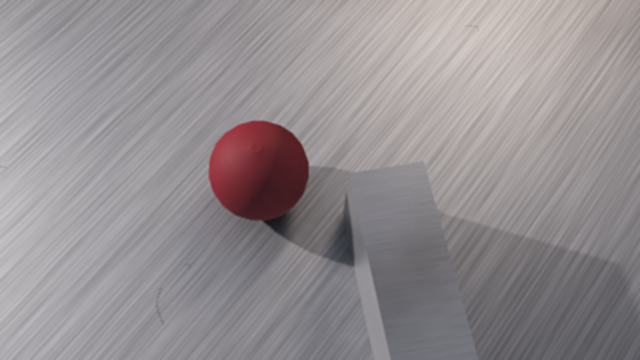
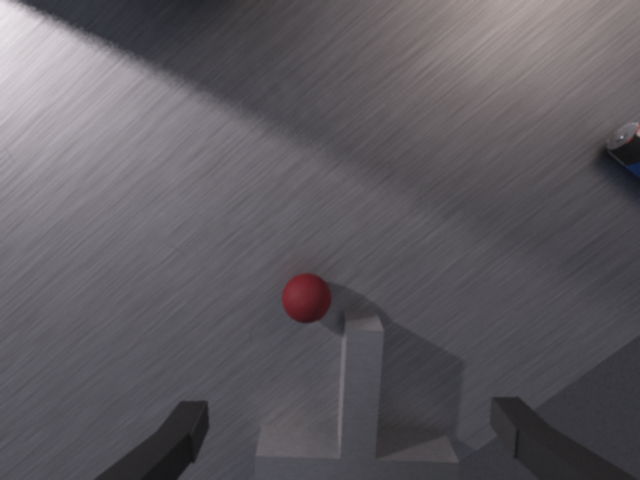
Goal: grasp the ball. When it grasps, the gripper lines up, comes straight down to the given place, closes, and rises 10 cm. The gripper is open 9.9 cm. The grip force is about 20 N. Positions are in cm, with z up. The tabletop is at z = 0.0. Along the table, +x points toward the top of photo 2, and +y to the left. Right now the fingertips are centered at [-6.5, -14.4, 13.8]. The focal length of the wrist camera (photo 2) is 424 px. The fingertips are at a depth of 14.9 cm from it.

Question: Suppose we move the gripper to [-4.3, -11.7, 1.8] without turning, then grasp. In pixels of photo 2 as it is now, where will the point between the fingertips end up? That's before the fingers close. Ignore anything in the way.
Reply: [292, 268]

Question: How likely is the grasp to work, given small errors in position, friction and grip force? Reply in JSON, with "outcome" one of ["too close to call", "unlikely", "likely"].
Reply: {"outcome": "unlikely"}

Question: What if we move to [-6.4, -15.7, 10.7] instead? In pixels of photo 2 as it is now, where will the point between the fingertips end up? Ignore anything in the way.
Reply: [375, 367]
